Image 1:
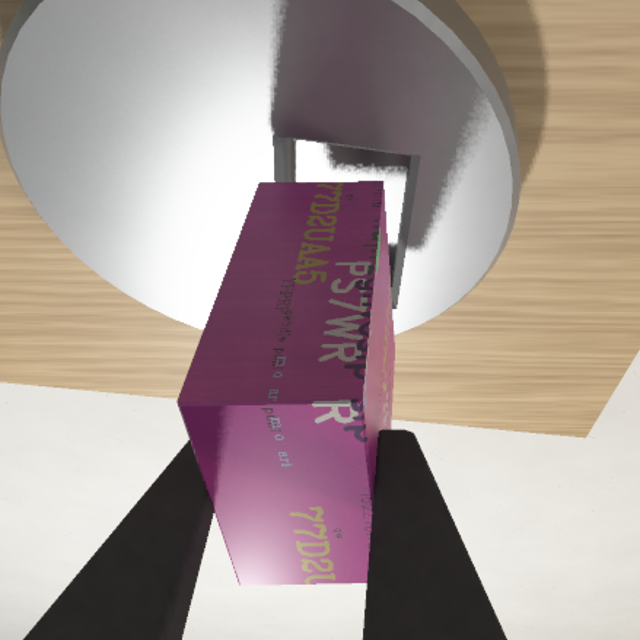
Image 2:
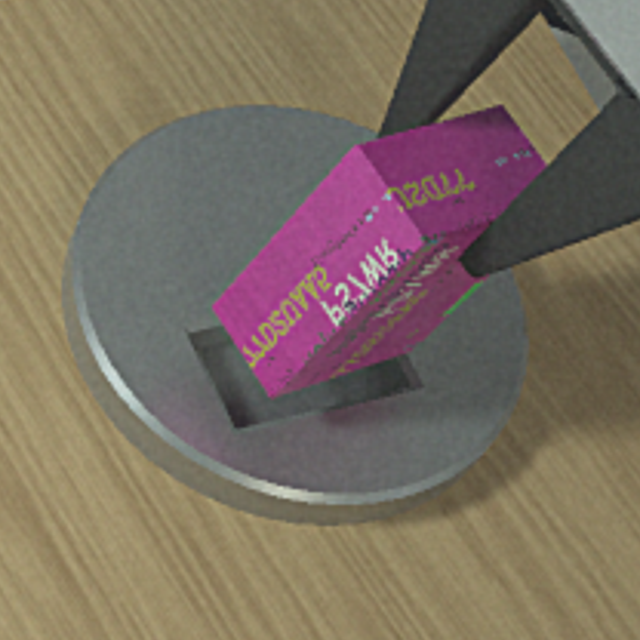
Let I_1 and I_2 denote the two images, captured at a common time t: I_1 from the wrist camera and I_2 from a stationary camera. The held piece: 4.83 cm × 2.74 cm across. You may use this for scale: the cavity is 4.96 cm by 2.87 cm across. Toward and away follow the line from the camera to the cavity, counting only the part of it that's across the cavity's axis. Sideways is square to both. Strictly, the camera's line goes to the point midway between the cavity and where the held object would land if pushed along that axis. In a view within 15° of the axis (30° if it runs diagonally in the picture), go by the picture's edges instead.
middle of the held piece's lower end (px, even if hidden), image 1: (333, 272)
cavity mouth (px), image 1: (342, 233)
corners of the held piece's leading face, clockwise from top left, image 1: (261, 183), (381, 181), (393, 347), (292, 349)
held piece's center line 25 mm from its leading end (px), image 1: (322, 337)
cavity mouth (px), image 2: (302, 355)
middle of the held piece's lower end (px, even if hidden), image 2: (311, 330)
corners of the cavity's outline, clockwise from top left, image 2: (192, 328), (364, 287), (414, 382), (237, 426)
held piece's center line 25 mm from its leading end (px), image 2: (362, 276)
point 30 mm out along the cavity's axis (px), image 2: (339, 298)
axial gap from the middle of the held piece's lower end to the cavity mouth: 12.5 mm
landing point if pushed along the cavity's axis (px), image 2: (296, 353)
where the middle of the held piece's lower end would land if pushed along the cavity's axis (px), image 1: (338, 236)
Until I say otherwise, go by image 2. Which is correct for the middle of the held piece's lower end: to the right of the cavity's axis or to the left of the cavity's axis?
left
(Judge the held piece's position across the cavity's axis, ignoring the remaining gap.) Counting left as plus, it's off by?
1.5 mm
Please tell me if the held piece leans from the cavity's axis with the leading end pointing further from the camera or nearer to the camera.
nearer
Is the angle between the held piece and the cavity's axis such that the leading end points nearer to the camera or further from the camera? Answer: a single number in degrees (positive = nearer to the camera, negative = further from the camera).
10
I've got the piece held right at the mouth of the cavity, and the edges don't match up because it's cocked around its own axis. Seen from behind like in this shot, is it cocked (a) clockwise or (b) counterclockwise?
b
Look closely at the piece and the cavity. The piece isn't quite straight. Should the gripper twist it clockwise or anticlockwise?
clockwise
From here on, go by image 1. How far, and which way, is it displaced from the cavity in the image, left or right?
0.9 mm left
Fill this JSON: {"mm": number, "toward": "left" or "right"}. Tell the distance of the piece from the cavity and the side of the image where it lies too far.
{"mm": 0.9, "toward": "left"}
